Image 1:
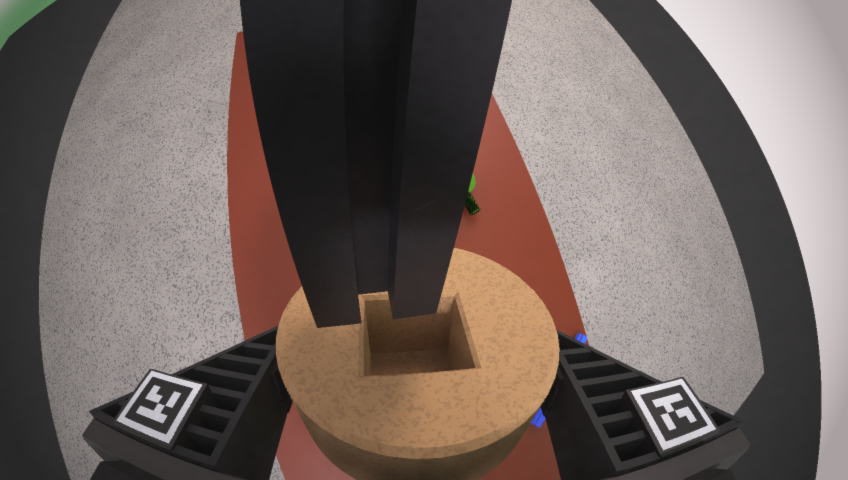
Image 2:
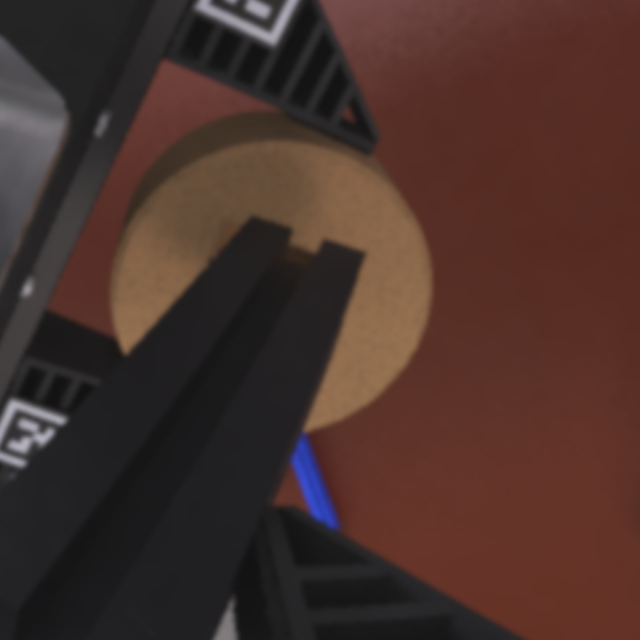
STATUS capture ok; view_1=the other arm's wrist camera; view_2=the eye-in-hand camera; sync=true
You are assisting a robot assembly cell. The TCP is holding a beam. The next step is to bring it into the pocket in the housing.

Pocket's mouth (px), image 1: (414, 329)
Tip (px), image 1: (369, 272)
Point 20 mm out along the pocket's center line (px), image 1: (417, 246)
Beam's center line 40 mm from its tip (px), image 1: (368, 40)
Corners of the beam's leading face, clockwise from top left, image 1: (314, 237), (413, 227), (436, 313), (317, 328)
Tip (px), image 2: (293, 287)
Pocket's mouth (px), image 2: (259, 292)
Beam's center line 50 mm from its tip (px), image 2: (210, 429)
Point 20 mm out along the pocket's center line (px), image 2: (266, 343)
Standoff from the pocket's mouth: 13 mm
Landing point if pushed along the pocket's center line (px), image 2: (286, 256)
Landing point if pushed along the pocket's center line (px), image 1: (373, 324)

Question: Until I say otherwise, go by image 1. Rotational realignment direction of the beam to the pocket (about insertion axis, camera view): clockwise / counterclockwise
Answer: clockwise

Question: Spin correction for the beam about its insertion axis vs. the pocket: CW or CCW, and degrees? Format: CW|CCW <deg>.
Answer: CW 7

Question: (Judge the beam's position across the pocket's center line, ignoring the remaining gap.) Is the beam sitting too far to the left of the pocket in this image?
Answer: Yes

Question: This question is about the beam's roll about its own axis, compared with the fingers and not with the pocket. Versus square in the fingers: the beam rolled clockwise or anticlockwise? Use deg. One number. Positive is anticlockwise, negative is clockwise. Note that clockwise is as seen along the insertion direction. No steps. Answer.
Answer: -11

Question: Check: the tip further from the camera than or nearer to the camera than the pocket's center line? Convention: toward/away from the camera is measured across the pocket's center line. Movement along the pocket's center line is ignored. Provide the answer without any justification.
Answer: Further

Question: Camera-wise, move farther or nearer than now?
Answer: Nearer

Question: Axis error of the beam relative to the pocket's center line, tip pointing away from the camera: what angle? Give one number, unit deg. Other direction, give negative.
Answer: +17

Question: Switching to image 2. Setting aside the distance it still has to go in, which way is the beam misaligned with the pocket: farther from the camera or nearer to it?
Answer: Nearer

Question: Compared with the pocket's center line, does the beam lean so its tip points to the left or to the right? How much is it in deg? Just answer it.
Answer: Right, 15°

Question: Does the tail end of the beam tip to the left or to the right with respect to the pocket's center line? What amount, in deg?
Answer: Left, 15°
